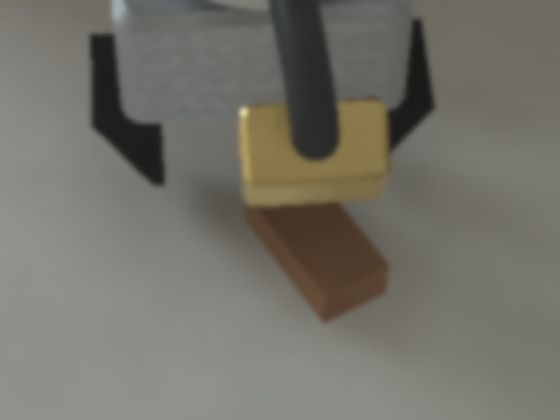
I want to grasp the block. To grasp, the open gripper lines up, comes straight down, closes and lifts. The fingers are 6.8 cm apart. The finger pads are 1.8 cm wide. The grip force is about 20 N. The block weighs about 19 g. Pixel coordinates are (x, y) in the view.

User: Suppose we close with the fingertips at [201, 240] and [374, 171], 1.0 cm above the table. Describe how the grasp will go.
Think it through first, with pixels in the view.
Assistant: Way in: clear.
The fingers overlap it by 0.6 cm from their tips.
Width at the pads: 2.6 cm
Once gripped, the pads press on it head-on.
Weight: about 19 g
Center of mass: [315, 242], 1.8 cm horizontally from the middle of where it's gripped
The pads can hold that.
Answer: It's held firmly, and lifts cleanly.
